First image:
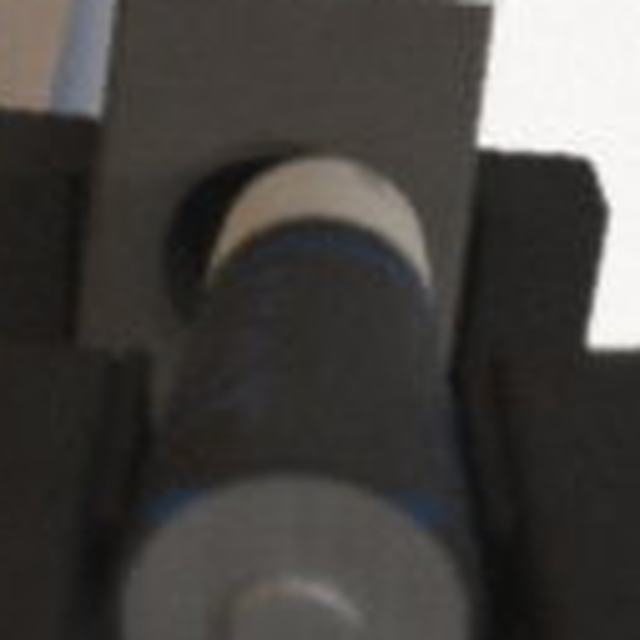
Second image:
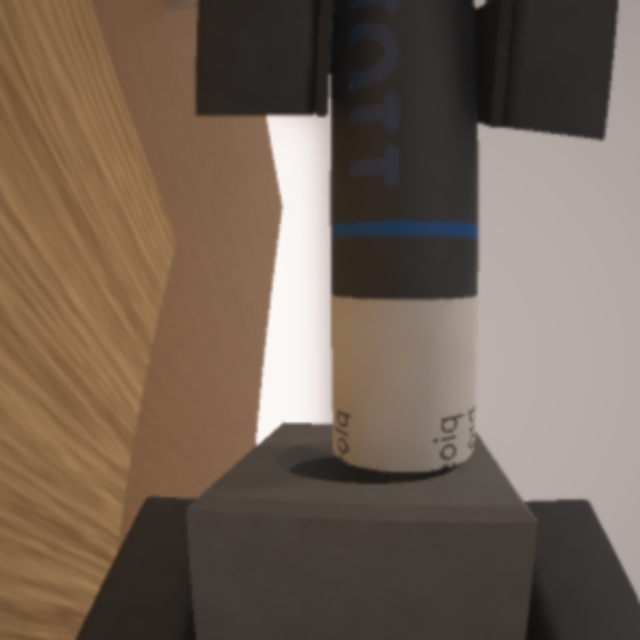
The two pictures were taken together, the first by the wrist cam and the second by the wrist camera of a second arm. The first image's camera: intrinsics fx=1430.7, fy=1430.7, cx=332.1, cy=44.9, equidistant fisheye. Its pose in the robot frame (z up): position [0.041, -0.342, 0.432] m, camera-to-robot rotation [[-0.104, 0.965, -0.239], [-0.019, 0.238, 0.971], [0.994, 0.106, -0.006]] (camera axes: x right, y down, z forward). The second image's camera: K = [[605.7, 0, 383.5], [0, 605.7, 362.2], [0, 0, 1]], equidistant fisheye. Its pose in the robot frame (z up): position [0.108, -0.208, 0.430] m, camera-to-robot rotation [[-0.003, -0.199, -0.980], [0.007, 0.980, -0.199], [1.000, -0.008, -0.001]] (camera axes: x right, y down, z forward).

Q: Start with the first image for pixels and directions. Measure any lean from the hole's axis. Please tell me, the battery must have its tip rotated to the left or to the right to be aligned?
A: To the left.
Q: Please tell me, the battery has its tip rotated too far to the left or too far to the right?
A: Too far to the right.
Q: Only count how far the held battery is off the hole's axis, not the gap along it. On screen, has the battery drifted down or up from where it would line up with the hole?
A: Up
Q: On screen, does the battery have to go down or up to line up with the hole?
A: Down
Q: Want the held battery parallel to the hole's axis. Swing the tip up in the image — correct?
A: No
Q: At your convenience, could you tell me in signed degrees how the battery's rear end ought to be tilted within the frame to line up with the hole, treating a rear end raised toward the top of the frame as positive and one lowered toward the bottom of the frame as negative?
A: +5.7°
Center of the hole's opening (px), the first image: (266,266)
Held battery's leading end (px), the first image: (321,256)
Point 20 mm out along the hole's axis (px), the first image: (261,314)
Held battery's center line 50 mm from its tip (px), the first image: (304,496)
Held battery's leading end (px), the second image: (403,450)
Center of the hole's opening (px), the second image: (365,459)
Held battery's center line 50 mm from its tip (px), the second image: (404,61)
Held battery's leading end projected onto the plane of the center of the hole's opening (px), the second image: (403,457)
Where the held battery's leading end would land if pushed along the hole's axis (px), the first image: (321,254)
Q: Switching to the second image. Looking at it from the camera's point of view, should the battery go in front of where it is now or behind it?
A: front
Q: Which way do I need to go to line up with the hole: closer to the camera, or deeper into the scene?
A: Closer to the camera.
